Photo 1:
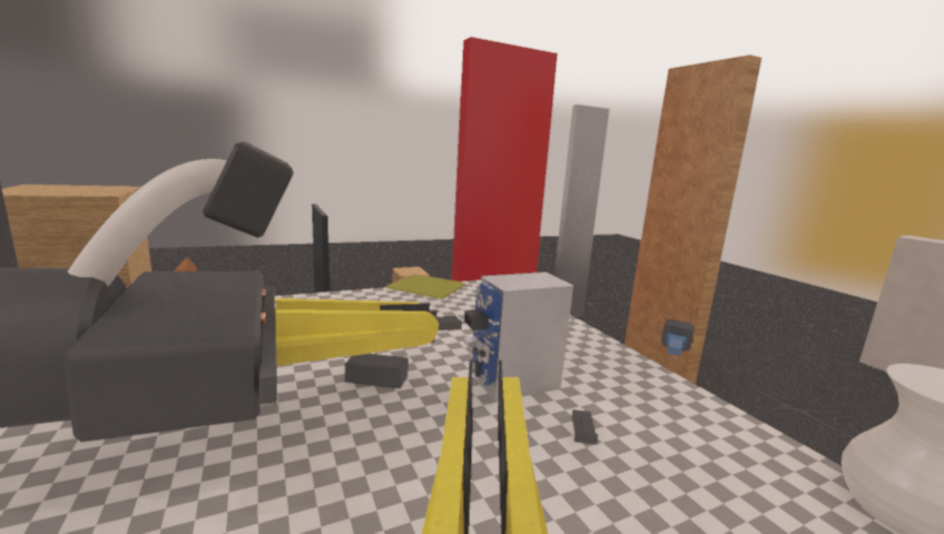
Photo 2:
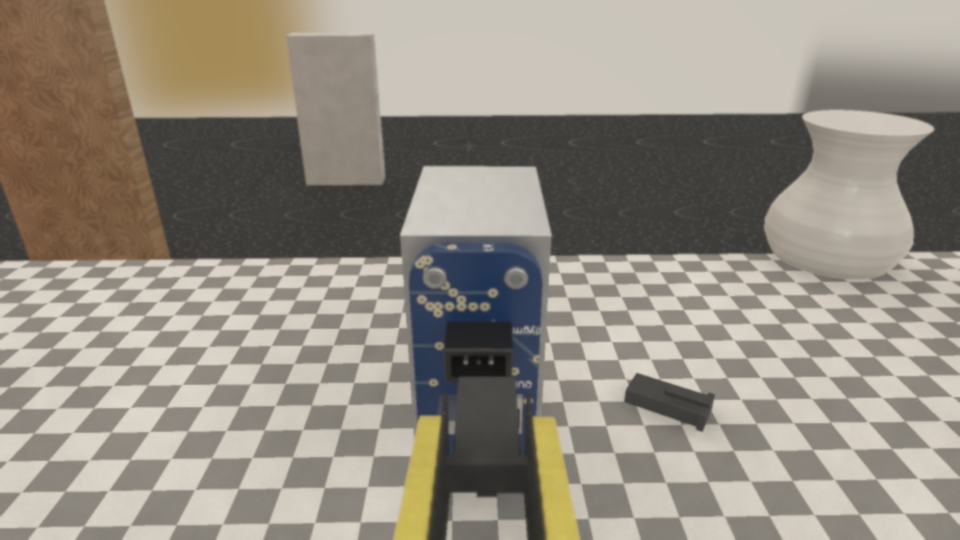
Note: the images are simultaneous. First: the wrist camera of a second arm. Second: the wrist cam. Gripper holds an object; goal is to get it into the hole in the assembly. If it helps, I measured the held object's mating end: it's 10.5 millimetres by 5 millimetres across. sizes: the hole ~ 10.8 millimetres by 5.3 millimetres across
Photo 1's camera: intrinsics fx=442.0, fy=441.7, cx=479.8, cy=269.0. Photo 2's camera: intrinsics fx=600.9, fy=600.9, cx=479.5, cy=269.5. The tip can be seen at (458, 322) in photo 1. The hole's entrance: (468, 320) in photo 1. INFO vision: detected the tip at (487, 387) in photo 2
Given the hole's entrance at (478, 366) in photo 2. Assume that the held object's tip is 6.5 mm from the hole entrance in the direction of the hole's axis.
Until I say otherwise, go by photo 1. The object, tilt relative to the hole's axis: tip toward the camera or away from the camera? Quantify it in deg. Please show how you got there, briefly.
If it were straight, the object would be seen about 69° from end-on
It's seen about 68° from end-on
Its back end leans 69 - 68 = 1° toward the camera, so its tip points away from the camera
=> Away, 1°
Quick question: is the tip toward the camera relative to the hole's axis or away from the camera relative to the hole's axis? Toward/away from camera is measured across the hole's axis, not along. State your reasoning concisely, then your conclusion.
Photo 1: tip at (458, 322), hole at (468, 320)
Photo 2: tip at (487, 387), hole at (478, 366)
Let g be the gap along the axis, d the offset away from photo 1's camera, and s the offset downward in photo 1
s ≈ 0.7 mm
In photo 1 it looks 5.4 mm out along the axis: 0.93 g + 0.38 d = 5.4
In photo 2 it looks 1.7 mm across the axis (right is positive): -0.91 d + 0.42 s = 1.7
Solving: g = 6.4 mm, d = -1.5 mm
=> Toward
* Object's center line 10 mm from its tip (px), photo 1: (442, 323)
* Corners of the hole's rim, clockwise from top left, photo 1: (464, 312), (471, 319), (471, 327), (464, 321)
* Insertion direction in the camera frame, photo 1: [0.91, -0.05, 0.41]
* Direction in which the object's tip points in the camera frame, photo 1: [0.90, 0.00, 0.43]
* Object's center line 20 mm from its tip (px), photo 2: (486, 461)
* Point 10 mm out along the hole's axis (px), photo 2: (477, 399)
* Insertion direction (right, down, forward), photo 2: [0.02, -0.44, 0.90]
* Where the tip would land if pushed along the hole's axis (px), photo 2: (487, 366)
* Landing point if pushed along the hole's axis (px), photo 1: (469, 321)
